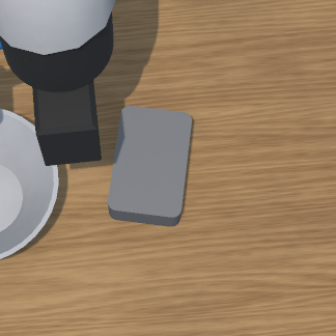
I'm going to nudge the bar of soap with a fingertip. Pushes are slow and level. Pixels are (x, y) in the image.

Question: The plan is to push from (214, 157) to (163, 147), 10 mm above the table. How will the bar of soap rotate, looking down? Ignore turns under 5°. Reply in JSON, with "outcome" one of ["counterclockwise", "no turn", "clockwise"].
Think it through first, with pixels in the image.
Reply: In the image, it goes mostly left.
The center of mass is at (150, 165).
The push's line passes above the center of mass.
Pushing left, above the center of mass, turns it counterclockwise.
Answer: {"outcome": "counterclockwise"}
